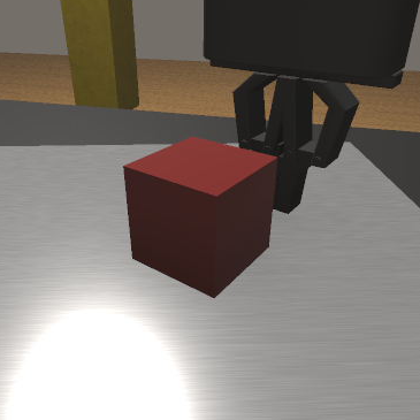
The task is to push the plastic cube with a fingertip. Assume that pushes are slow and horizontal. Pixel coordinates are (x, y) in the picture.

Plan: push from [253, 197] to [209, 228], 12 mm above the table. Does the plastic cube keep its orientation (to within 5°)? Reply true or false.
true

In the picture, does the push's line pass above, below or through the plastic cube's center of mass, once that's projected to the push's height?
Through it

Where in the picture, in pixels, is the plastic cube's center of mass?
[202, 209]

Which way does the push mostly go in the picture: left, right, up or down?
left
